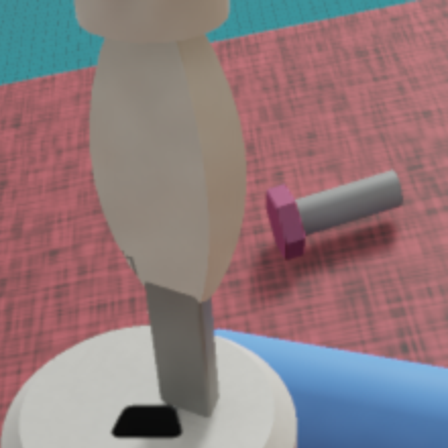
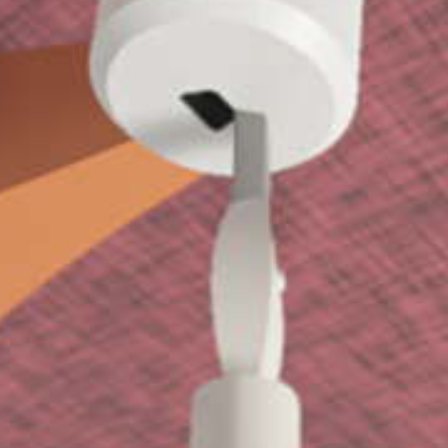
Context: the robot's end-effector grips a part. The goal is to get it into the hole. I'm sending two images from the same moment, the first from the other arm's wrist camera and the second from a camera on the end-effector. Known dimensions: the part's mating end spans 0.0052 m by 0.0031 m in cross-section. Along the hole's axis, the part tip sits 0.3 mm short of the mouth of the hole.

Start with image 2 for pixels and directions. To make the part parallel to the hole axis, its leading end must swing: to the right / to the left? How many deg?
right, 3 deg

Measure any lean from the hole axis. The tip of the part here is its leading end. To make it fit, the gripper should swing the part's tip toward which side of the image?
Right

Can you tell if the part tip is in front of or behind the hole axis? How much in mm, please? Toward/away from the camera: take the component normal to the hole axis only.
behind, 1 mm

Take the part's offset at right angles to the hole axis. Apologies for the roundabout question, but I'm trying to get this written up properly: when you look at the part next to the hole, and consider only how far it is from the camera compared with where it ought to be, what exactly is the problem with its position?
It's too far from the camera

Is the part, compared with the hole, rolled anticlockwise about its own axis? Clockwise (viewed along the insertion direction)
no

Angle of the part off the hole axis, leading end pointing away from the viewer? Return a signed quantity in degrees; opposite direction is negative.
4

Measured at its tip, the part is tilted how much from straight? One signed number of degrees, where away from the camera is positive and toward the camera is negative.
+4°

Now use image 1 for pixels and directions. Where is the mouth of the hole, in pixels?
x=147, y=421

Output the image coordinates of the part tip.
x=193, y=400

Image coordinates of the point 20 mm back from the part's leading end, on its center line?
x=171, y=187

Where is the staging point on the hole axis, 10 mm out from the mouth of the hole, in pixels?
x=134, y=332

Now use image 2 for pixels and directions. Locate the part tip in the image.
x=253, y=127

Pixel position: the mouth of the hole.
x=211, y=108

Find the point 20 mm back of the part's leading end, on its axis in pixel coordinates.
x=248, y=292

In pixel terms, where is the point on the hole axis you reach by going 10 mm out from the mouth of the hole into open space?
x=201, y=192

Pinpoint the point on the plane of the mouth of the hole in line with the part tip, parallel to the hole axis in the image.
x=253, y=124

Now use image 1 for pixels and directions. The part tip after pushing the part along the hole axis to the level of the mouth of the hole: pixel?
x=193, y=402
